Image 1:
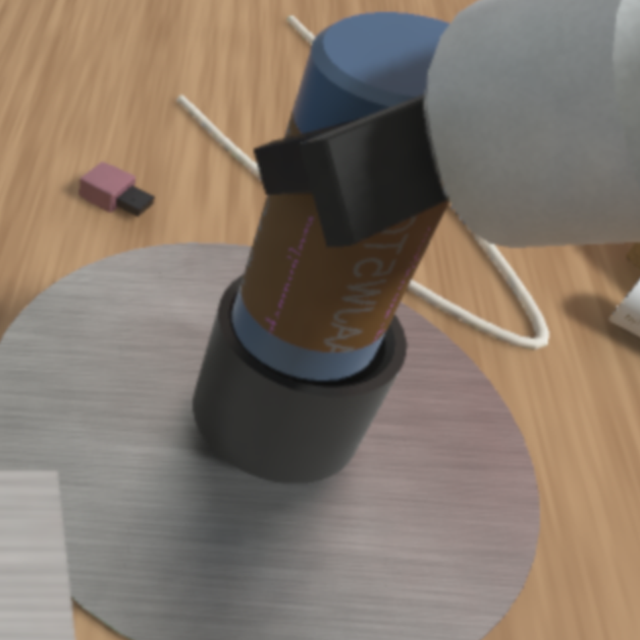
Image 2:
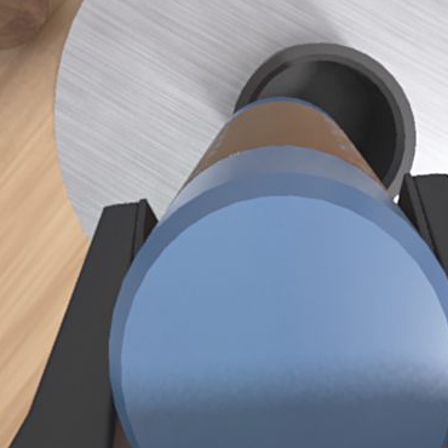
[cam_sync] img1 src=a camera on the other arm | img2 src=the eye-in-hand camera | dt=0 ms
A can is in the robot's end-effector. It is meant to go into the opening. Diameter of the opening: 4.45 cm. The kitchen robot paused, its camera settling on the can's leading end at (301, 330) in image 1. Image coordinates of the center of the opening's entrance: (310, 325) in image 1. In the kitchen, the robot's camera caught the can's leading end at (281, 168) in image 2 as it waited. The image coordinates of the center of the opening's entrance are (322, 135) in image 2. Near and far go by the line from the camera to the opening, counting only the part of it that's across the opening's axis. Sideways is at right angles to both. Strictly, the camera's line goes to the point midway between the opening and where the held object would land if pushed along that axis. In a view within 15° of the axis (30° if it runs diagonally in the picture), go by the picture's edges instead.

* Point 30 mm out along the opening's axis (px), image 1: (340, 251)
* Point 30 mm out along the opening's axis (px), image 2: (334, 158)
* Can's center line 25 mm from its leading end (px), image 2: (281, 195)
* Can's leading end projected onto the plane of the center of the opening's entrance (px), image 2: (280, 160)
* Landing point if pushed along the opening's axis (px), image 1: (292, 354)

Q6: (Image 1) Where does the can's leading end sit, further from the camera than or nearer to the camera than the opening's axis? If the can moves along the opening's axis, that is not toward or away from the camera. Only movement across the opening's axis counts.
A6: Nearer

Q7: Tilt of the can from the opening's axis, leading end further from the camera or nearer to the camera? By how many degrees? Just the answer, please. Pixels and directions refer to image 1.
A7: 0°

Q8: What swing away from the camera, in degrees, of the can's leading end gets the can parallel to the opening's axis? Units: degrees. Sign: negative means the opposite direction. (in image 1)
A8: 0
